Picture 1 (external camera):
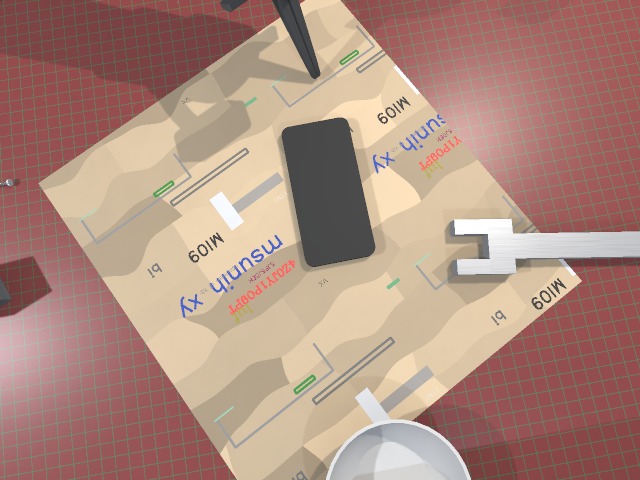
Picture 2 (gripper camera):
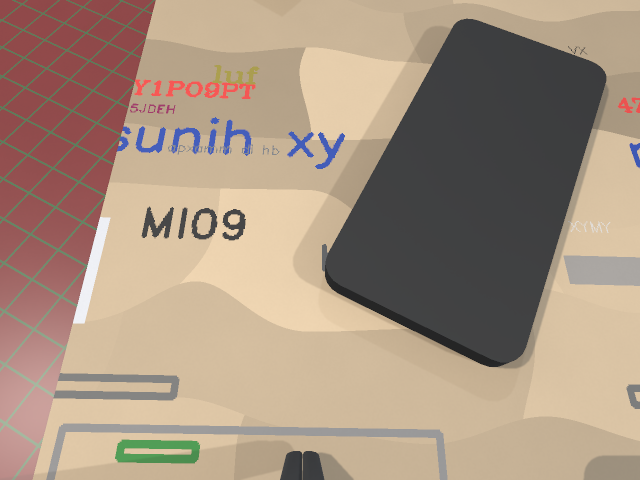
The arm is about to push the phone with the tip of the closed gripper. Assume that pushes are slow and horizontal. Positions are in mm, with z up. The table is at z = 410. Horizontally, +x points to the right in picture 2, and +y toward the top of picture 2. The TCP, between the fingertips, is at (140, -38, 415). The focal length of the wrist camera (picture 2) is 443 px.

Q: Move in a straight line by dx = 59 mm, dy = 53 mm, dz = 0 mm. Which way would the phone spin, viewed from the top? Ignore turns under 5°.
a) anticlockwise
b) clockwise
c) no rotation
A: a

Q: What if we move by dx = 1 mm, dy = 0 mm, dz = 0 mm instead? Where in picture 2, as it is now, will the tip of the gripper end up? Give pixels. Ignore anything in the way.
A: (305, 459)
